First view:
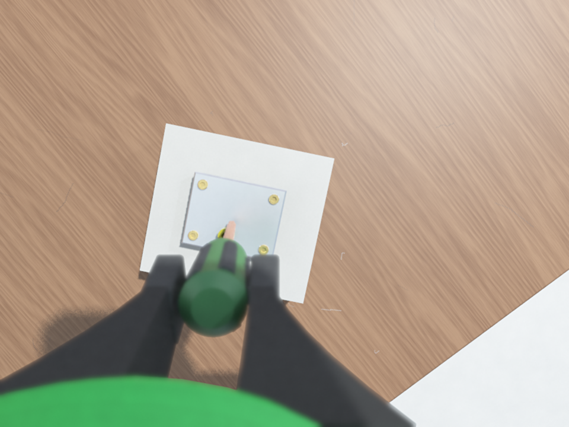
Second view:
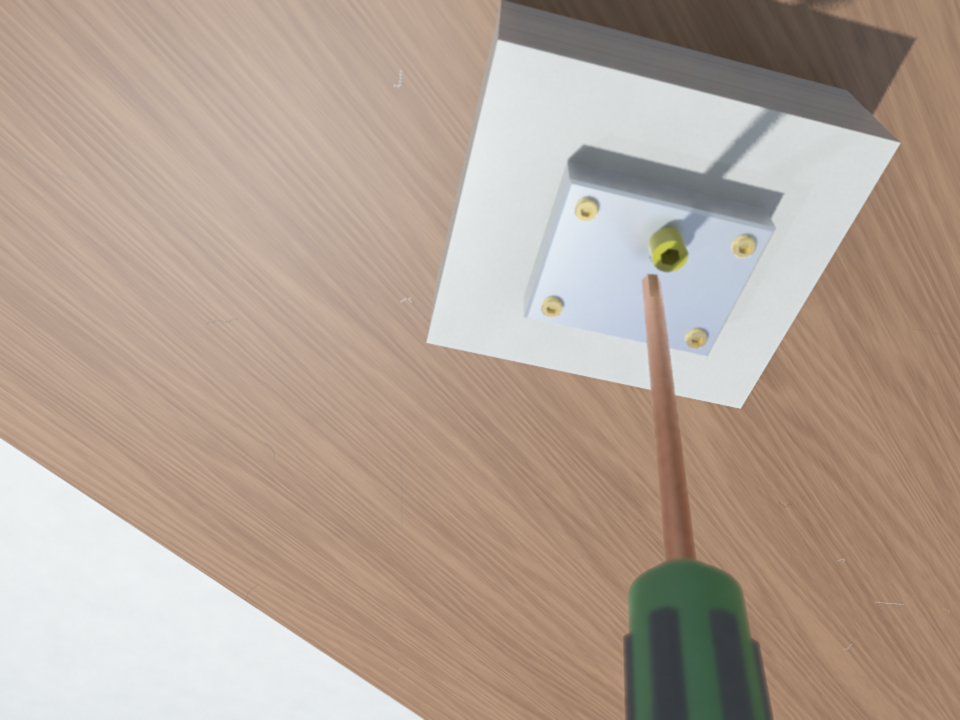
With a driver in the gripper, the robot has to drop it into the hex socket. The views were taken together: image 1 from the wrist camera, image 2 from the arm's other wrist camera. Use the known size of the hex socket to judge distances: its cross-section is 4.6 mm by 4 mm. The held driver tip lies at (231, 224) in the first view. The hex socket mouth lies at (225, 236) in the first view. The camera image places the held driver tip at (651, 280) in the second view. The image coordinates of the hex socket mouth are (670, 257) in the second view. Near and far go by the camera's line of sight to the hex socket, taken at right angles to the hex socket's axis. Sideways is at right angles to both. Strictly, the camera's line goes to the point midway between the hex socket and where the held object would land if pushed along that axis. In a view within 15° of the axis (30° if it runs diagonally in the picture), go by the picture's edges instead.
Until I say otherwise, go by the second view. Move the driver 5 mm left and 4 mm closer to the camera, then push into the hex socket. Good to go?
No. That move goes the wrong way. Tilt the driver's back end 4 degrees right and 3 degrees farther from the camera, pivoting on its tip. Twist it 12 degrees clockwise, as seen from its back end. Move the driver 5 mm right and 4 mm closer to the camera. Then guide it straight in.
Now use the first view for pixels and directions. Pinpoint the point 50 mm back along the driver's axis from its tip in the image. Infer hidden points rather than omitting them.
(227, 242)
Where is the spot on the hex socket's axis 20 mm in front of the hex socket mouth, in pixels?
(219, 242)
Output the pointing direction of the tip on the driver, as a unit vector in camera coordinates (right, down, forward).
[-0.08, -0.11, 0.99]
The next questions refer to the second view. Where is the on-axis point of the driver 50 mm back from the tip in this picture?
(666, 429)
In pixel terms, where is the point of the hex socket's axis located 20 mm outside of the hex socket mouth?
(686, 308)
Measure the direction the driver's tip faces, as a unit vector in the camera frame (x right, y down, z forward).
[0.13, -0.59, 0.80]
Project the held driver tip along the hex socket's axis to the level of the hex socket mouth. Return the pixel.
(650, 279)
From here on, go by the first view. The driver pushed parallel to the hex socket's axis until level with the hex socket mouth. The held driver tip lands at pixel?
(231, 224)
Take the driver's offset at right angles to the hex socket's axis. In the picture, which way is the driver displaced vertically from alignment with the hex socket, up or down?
Up
